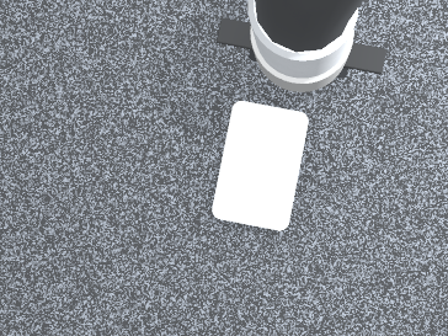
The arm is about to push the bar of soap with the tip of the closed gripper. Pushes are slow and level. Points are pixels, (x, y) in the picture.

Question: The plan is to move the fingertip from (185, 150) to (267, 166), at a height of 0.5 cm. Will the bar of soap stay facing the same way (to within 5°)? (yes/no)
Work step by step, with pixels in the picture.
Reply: In the picture, it goes mostly right.
The center of mass is at (261, 165).
The push's line passes through the center of mass.
Pushing right, through the center of mass, slides it with almost no turn.
Answer: yes
